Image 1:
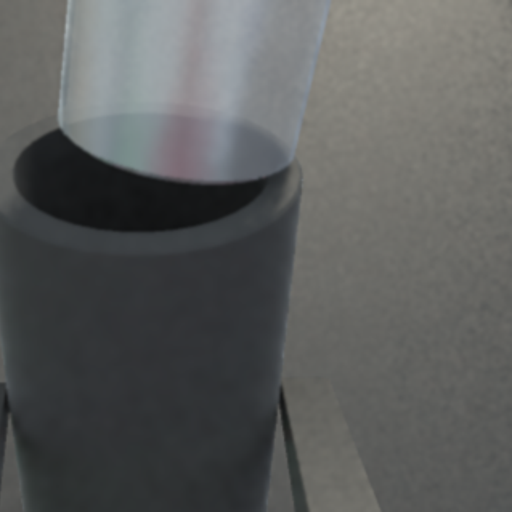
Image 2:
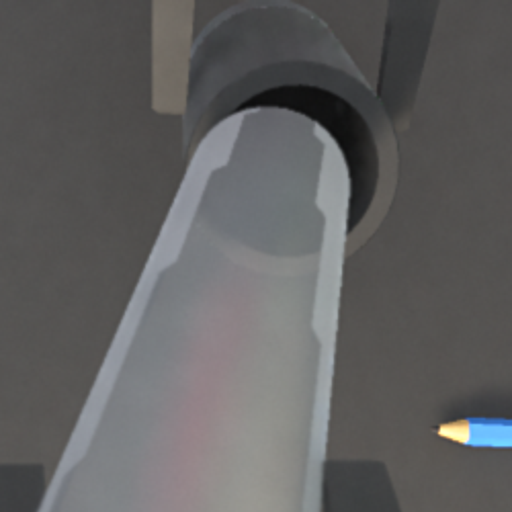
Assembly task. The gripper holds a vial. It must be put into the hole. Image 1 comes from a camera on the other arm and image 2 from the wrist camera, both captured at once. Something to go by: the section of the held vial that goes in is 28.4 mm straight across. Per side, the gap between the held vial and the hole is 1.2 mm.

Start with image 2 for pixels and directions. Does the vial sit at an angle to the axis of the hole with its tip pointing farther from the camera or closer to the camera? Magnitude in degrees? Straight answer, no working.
closer, 1 degree
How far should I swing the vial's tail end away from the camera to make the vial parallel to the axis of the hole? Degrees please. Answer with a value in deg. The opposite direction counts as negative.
-1
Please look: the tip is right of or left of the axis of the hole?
left
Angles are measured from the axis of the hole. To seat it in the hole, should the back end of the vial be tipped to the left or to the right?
right
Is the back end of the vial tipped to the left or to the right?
left
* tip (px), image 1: [176, 138]
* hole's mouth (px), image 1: [141, 166]
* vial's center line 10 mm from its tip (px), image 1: [189, 54]
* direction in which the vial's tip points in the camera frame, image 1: [-0.13, 0.81, 0.57]
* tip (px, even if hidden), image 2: [268, 186]
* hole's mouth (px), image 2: [292, 173]
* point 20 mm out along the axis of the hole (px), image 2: [302, 206]
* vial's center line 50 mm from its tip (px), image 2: [238, 303]
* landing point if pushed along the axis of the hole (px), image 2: [267, 182]
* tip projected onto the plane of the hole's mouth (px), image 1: [175, 159]
